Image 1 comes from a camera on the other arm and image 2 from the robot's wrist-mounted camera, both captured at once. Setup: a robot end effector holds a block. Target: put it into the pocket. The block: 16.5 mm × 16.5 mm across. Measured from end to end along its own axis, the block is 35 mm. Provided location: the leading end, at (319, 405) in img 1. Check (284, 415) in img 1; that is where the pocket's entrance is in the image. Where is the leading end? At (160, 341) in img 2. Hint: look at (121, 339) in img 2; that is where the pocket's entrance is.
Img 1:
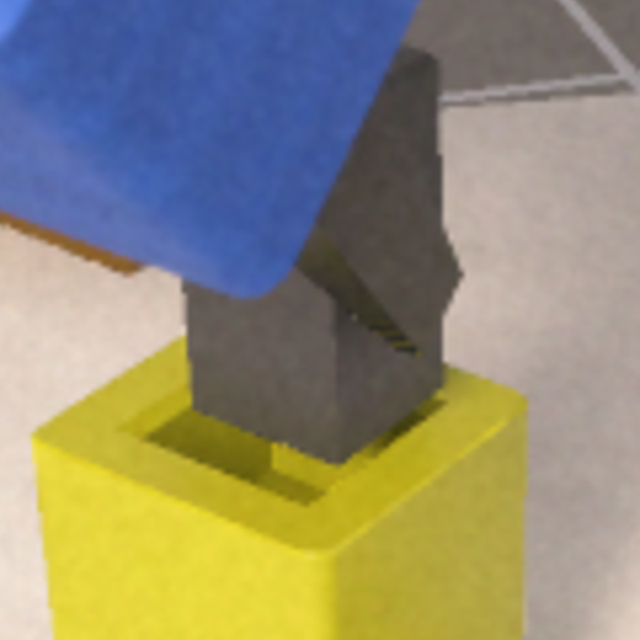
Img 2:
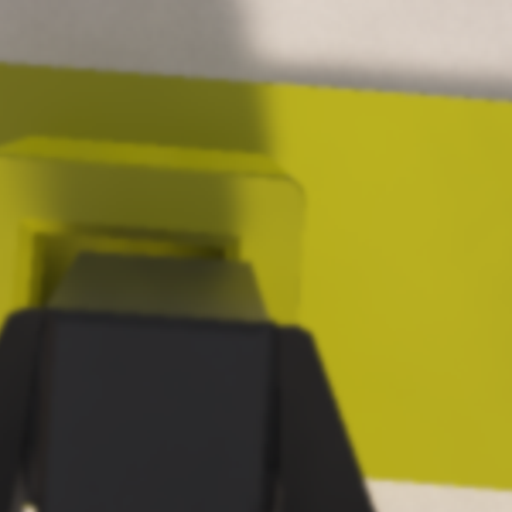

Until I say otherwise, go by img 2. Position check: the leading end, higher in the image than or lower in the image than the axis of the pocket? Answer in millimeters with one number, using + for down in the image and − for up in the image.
-0.2
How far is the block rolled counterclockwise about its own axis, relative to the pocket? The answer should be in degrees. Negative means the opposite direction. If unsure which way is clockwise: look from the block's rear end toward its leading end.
+1
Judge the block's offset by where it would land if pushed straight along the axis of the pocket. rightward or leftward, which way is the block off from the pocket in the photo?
rightward
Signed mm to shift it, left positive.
3.9 mm
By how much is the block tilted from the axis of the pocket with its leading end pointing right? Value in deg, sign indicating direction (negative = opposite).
0
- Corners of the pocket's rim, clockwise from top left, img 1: (137, 426), (266, 341), (427, 404), (303, 494)
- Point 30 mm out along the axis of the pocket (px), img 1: (271, 120)
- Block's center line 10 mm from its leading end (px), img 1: (315, 311)
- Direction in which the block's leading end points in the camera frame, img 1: [-0.07, 0.76, 0.64]
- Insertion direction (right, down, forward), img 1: [-0.08, 0.77, 0.63]
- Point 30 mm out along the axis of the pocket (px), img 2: (104, 405)
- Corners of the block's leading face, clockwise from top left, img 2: (88, 259), (241, 269), (232, 423), (79, 413)
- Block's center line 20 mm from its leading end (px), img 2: (155, 386)
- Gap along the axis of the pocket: 2.2 mm
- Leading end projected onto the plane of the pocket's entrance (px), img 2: (160, 337)
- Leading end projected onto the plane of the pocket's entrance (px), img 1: (320, 426)
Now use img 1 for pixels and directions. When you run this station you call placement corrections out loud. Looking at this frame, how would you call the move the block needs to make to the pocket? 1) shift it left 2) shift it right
1
